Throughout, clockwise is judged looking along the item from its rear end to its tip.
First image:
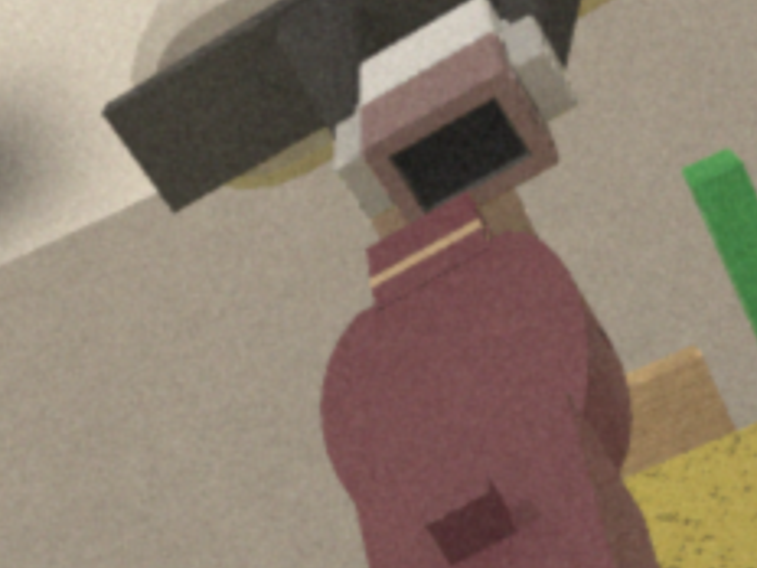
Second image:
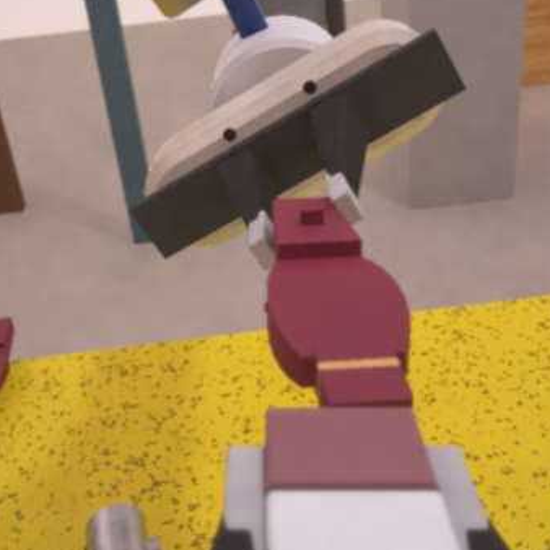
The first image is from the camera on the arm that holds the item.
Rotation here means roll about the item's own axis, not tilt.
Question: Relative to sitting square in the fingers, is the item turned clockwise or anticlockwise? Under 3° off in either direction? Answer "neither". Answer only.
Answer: anticlockwise
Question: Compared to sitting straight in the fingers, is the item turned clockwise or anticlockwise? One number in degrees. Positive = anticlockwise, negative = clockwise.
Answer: 30
